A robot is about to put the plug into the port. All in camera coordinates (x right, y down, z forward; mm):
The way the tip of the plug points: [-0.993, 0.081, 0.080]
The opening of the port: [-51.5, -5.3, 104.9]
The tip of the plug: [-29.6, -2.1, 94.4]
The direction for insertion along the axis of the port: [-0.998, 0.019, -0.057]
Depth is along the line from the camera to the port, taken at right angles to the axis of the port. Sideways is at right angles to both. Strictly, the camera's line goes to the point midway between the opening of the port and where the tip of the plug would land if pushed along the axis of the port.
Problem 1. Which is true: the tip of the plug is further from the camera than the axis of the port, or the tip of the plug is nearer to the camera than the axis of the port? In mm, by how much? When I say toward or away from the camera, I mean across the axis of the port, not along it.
Nearer, 12 mm
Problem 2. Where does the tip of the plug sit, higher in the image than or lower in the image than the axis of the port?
Lower
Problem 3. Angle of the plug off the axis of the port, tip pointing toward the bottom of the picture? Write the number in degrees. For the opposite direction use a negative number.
4
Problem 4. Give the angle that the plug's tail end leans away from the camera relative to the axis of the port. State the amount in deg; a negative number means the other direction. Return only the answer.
-8
